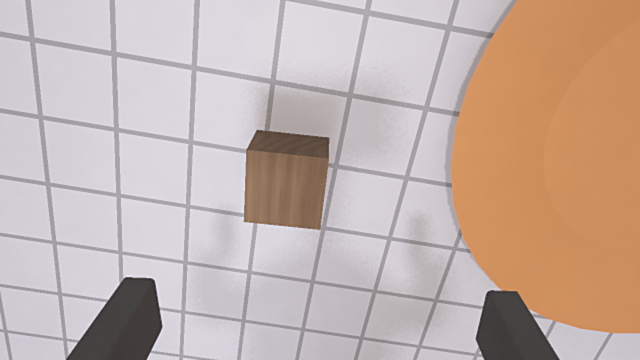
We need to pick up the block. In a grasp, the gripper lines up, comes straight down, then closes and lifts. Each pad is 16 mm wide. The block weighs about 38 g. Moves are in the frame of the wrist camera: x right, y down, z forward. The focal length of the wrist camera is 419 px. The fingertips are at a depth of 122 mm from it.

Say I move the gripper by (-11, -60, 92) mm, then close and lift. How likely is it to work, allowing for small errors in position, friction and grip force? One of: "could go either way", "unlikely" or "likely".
unlikely
